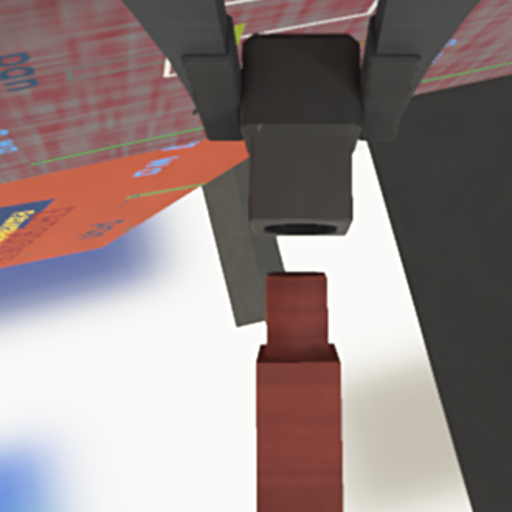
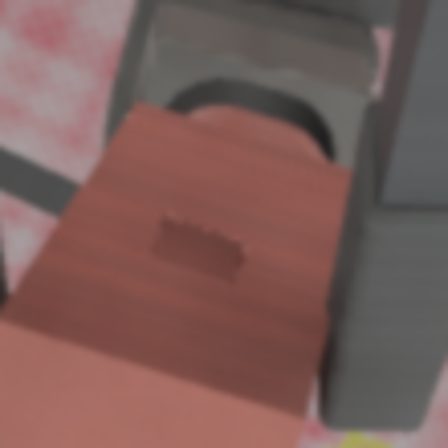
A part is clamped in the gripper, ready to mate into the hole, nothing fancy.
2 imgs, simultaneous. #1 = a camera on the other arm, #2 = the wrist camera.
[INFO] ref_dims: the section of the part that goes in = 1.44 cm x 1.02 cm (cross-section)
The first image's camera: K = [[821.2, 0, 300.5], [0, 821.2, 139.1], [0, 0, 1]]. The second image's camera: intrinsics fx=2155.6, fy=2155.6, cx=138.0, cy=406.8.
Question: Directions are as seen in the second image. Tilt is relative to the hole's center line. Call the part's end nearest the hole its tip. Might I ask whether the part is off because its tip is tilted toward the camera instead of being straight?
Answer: No

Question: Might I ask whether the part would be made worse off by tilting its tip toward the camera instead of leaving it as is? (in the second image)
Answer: No

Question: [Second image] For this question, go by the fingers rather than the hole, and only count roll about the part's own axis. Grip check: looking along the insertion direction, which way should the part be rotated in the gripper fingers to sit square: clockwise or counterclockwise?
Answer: Counterclockwise

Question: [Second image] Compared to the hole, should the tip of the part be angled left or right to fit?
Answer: Left.

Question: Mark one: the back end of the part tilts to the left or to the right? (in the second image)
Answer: left

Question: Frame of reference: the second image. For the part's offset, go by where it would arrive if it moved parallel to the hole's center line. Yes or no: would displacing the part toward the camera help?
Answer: No

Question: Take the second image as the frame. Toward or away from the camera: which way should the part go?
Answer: Away from the camera

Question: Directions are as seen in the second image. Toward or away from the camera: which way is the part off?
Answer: Toward the camera
